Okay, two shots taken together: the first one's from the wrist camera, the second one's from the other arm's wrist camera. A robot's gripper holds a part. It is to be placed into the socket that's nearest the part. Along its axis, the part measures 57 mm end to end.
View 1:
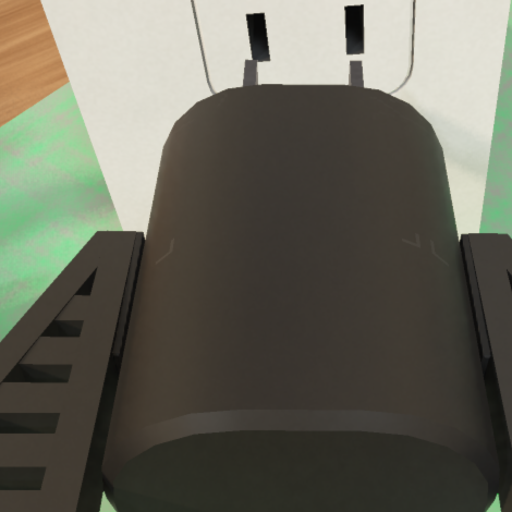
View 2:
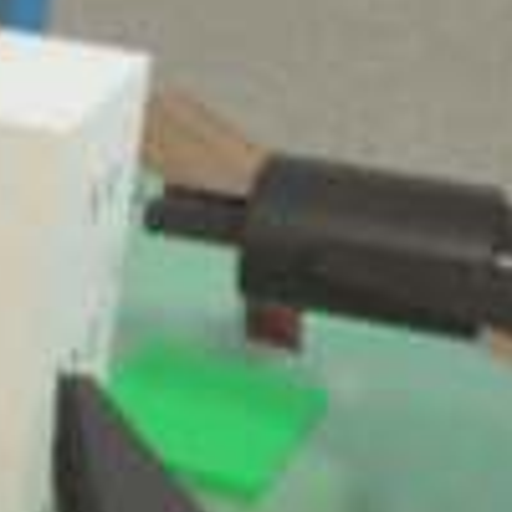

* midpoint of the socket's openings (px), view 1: (306, 34)
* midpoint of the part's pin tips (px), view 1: (303, 80)
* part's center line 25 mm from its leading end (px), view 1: (302, 218)
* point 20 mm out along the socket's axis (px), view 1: (310, 131)
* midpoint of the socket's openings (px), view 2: (103, 192)
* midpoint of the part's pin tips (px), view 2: (153, 206)
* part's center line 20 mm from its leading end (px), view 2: (267, 226)
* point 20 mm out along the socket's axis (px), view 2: (215, 214)
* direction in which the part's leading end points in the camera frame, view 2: [-0.94, -0.19, 0.28]
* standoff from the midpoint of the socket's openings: 0.0092 m
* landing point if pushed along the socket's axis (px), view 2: (102, 196)
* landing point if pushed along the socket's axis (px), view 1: (301, 38)
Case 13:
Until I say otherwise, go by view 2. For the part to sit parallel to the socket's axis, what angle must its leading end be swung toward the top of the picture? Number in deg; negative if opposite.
+1
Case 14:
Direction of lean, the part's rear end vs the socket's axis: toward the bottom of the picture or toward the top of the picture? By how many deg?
1° up
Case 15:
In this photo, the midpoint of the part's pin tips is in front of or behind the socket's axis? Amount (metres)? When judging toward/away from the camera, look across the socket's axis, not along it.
0.0004 m in front
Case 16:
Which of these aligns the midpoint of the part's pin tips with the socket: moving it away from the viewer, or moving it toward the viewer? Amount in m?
0.0004 m away
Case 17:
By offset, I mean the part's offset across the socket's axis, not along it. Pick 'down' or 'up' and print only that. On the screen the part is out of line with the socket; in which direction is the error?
down
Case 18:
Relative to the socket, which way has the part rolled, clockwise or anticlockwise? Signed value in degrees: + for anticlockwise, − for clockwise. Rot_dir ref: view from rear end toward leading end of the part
-5
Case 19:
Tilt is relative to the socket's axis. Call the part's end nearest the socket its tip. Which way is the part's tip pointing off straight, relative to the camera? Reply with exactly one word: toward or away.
away
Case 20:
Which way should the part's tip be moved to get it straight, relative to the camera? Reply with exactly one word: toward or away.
toward
